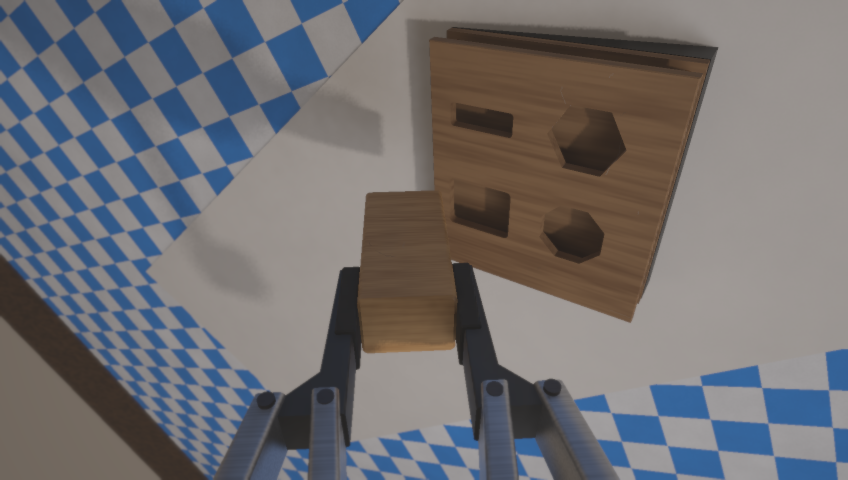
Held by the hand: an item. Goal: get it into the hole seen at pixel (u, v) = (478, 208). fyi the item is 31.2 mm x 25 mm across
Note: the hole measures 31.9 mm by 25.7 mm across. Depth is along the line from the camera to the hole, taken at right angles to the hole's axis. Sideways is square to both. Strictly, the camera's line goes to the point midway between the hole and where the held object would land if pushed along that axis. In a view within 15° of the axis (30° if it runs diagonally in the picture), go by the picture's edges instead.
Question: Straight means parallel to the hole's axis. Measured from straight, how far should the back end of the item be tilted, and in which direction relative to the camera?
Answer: 23°, away from the camera

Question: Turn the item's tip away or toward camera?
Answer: toward

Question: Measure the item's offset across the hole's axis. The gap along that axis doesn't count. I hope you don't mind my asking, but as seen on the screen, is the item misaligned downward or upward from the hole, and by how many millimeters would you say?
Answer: Upward, 21.0 mm

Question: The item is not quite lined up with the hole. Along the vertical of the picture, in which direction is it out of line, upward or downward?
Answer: Upward

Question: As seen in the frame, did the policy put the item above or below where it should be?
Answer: Above

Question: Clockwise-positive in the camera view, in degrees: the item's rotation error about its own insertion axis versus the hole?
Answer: 2°

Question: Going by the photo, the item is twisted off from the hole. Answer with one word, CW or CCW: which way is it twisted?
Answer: CW

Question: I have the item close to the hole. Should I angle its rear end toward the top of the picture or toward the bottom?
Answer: Top
